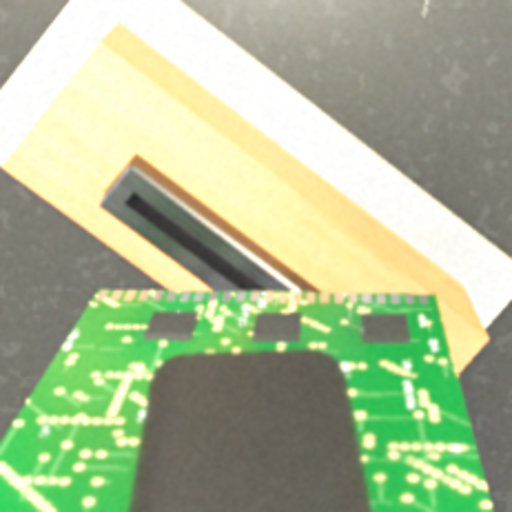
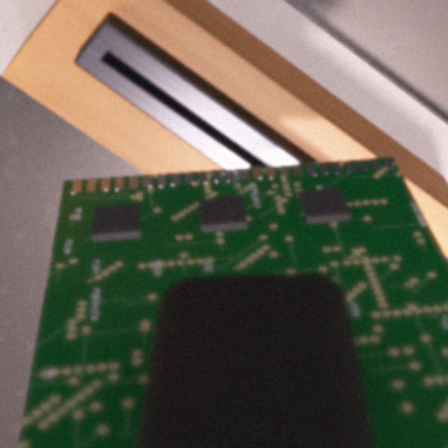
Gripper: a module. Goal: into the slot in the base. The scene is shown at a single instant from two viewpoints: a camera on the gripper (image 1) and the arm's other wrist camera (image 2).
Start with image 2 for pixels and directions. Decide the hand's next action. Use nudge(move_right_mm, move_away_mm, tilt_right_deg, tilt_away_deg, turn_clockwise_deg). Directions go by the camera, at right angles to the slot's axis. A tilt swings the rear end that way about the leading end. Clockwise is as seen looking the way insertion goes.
nudge(0.8, -2.0, -4, -3, 39)
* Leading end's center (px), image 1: (266, 296)
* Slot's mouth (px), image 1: (261, 295)
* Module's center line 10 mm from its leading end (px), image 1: (260, 325)
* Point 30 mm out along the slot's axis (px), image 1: (259, 406)
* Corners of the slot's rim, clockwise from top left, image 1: (133, 190), (394, 384), (383, 395), (123, 203)
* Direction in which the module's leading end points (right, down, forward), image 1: [0.04, -0.11, 0.99]
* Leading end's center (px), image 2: (232, 172)
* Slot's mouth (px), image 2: (236, 147)
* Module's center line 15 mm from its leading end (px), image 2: (242, 226)
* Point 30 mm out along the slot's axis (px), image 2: (242, 248)
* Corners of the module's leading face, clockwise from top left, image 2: (67, 179), (388, 156), (388, 165), (68, 189)
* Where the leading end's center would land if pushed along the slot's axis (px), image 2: (232, 159)
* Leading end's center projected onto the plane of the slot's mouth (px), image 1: (266, 283)

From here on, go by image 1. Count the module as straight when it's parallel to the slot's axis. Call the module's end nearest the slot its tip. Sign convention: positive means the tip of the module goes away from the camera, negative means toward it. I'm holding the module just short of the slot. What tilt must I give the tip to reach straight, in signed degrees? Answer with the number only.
-3

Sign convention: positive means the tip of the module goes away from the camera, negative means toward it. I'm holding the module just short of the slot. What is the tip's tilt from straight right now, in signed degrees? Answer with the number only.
3

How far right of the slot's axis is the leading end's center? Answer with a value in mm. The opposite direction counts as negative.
1

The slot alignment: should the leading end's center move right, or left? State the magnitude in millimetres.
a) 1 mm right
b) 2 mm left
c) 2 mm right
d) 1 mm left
d
